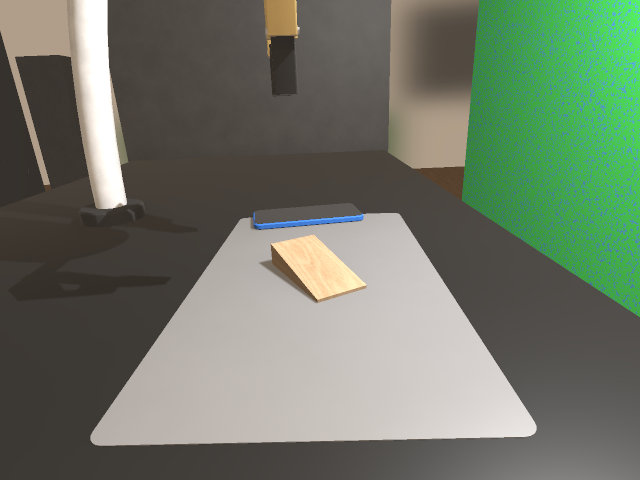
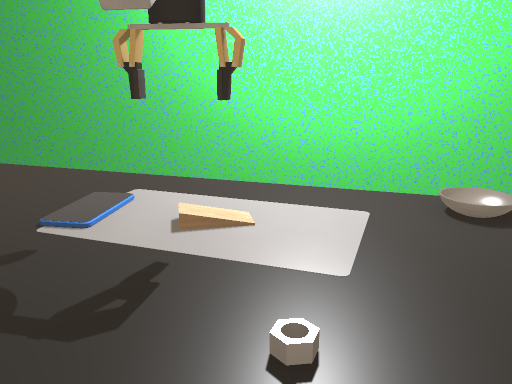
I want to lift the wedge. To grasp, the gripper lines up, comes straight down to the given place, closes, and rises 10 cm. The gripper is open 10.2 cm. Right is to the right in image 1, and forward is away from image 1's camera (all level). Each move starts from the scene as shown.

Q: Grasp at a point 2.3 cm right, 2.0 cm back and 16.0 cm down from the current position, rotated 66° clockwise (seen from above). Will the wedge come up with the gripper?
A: Yes

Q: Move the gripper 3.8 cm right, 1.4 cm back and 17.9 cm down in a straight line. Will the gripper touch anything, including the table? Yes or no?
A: Yes

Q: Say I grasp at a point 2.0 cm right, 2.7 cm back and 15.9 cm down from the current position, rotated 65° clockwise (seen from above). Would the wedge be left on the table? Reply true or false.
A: false

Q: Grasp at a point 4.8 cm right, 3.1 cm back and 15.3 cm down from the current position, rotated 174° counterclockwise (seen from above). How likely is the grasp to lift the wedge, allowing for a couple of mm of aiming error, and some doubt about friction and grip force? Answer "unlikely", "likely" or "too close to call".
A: unlikely

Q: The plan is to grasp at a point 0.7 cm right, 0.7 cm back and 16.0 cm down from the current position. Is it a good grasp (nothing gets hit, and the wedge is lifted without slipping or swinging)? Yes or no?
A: No

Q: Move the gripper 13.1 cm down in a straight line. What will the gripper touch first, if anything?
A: Nothing

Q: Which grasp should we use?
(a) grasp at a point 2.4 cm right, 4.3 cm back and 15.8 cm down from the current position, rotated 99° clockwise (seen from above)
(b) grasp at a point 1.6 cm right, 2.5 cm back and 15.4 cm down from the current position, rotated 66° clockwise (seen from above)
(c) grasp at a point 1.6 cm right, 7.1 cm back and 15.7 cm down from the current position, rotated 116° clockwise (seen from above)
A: (b)

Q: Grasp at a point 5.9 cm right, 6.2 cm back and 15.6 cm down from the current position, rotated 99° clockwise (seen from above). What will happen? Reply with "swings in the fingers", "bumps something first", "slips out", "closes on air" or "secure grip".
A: bumps something first

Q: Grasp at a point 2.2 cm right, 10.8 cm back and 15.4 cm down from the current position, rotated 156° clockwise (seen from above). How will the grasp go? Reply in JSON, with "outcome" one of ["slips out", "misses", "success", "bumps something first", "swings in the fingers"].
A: {"outcome": "misses"}

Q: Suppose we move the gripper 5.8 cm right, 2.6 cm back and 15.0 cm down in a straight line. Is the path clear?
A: Yes.

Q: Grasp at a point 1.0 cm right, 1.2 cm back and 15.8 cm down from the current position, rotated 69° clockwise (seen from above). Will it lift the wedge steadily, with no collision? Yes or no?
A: Yes

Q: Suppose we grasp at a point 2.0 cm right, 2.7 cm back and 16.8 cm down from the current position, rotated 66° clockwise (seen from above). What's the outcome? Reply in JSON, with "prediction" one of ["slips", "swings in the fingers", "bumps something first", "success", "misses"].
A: {"prediction": "bumps something first"}

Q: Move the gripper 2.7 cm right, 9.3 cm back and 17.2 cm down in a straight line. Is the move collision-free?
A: No.

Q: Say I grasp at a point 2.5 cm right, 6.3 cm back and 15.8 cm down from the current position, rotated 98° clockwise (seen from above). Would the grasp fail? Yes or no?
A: Yes
